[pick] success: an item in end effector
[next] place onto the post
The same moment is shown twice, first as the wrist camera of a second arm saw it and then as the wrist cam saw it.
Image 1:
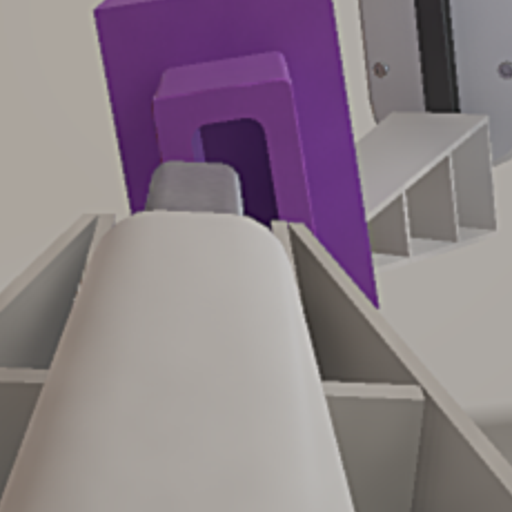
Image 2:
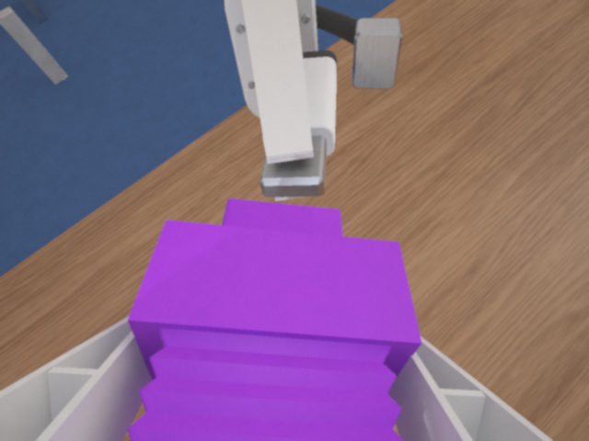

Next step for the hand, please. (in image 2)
Tilt the item's back end 3° left and 2° away from the camera, pivoting on its leading end. Twist it 12° counterclockwise, as seen from its back end. Shift the item 1.6 mm right and 6.2 mm away from the camera. Then slide it straight on.
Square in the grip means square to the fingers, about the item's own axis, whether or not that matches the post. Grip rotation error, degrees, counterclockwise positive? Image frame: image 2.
-2°
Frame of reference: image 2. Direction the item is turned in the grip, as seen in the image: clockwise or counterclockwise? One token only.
clockwise
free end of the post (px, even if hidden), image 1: (191, 262)
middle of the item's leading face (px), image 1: (239, 206)
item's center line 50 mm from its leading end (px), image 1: (238, 114)
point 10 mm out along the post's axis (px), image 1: (192, 234)
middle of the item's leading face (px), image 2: (282, 226)
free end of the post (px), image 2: (291, 191)
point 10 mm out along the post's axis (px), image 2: (289, 210)
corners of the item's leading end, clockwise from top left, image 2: (227, 197), (341, 208), (329, 251), (228, 241)
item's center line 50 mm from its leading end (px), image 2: (270, 388)
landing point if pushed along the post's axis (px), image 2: (289, 177)
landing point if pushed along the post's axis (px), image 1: (247, 266)
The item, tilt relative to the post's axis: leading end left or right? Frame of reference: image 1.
left
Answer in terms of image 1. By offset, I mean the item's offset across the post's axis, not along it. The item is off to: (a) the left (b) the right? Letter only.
b
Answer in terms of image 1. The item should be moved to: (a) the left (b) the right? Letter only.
a
